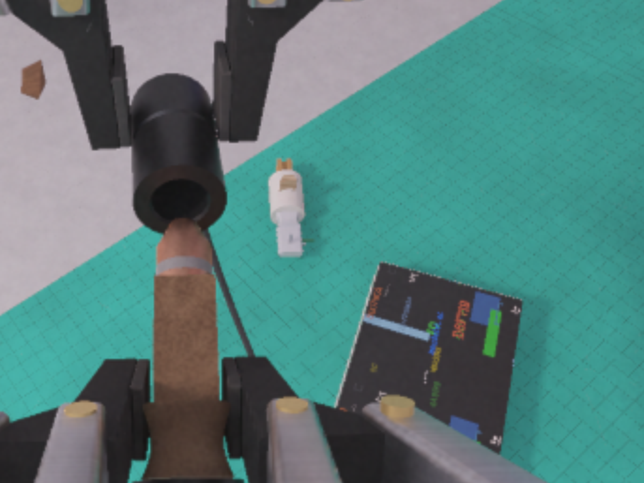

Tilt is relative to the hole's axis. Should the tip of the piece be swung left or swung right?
It should be swung left.
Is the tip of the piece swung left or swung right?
It's swung right.
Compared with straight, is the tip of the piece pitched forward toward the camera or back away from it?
The tip is pitched forward toward the camera.
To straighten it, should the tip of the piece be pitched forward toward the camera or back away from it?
The tip should be pitched back away from the camera.
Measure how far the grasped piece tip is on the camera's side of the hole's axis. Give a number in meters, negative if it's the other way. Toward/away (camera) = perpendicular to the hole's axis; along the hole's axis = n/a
-0.003
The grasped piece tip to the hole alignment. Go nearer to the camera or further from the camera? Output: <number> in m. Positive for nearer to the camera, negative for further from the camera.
0.003
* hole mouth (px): (180, 203)
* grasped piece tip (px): (183, 224)
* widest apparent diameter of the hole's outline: 56 px
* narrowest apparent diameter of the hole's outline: 42 px
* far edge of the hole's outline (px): (182, 223)
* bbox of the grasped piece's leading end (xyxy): [170, 217, 196, 231]
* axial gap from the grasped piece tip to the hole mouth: 0.003 m
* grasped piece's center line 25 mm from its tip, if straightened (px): (192, 317)
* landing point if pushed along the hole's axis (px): (182, 214)
